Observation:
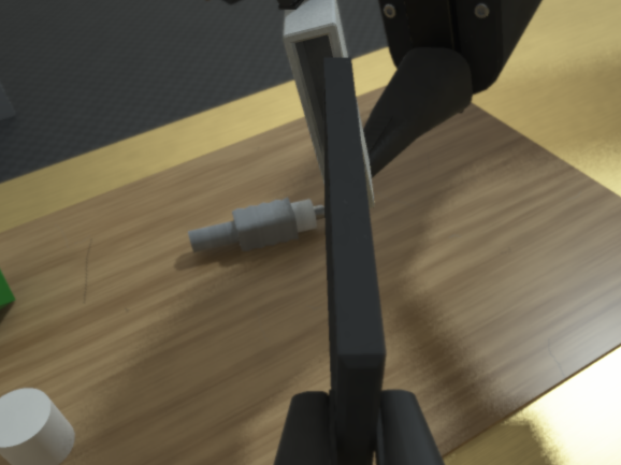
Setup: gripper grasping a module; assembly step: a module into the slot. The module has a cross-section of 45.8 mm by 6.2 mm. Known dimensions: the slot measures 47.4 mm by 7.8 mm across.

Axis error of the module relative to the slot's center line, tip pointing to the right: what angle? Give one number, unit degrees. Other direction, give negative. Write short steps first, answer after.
Tip at [336, 145]
50 mm back along its center line: [345, 282]
If it were straight, that would be at [344, 283]
The difference has a component of 0.8 px to the right
At about 5.01 px/mm, that's 0.8 / 5.01 = 0.2 mm
Its rear end leans asin(0.2 / 50) = 0° that way
Answer: 0

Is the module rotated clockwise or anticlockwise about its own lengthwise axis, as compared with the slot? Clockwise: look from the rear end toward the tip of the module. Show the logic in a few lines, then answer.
Across its tip, its midline runs from [329, 145] to [343, 145]
Matched to the slot, that would run from [329, 147] to [343, 144]
So it's rolled about 13° clockwise
Answer: Clockwise

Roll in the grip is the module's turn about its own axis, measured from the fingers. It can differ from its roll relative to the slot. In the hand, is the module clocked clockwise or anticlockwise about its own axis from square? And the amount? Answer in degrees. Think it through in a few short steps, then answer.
Across its tip, its midline runs from [329, 145] to [343, 145]
Square in the fingers, that would run from [329, 145] to [343, 145]
So it's rolled about 0°
Answer: 0 deg

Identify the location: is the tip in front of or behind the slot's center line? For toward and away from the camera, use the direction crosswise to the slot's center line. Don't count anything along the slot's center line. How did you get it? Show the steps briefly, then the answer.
Tip at [336, 145], slot at [334, 133]
Gap along the axis ≈ 2.2 mm
Pushed straight in, it lands at [336, 141]
Its miss has a component of 8.1 px away from the viewer
Scale that way ≈ 3.52 px/mm
Offset = 8.1 / 3.52 = 2.3 mm
Answer: Behind
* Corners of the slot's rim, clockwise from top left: [294, 44], [328, 35], [365, 203], [339, 209]
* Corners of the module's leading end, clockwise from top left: [329, 60], [345, 60], [342, 213], [328, 214]
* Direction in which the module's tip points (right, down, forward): [-0.02, -0.76, 0.65]
